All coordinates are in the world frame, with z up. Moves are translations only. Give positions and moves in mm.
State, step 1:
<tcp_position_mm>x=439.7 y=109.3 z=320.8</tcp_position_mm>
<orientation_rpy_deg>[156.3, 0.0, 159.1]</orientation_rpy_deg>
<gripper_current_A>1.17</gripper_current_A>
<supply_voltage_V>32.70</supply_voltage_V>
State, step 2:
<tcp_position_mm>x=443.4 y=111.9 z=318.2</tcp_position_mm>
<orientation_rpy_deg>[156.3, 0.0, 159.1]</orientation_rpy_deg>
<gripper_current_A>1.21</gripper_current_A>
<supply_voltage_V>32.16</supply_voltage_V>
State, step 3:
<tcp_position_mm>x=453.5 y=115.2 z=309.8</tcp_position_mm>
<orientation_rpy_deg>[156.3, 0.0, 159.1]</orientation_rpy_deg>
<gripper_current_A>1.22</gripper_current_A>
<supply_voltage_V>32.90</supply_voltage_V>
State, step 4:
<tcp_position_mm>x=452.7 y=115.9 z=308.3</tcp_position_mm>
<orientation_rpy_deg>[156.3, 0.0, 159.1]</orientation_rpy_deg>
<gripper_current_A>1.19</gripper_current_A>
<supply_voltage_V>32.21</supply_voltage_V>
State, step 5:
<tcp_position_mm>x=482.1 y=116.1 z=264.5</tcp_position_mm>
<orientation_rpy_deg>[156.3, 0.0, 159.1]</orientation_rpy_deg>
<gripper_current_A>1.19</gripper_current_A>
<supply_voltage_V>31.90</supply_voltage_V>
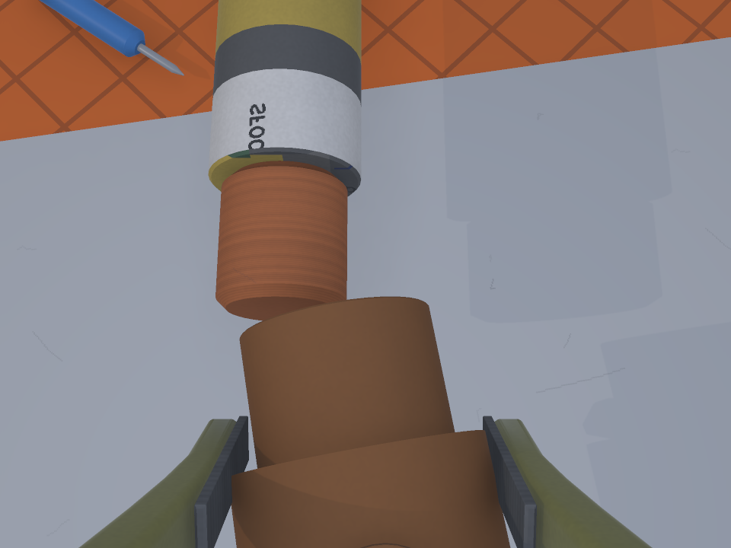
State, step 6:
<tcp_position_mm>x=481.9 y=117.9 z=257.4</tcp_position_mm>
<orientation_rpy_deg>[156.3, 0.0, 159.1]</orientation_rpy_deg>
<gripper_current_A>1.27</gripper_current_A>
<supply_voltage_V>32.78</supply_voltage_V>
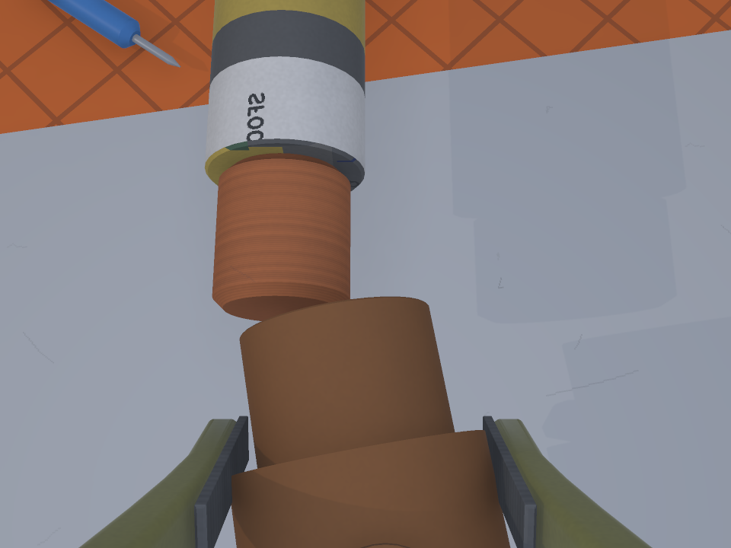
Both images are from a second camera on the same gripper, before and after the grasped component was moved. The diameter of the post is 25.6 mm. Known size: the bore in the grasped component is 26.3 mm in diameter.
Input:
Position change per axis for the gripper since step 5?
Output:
x=-0.2 y=1.8 z=-7.1
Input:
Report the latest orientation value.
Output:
[156.3, 0.0, 159.1]
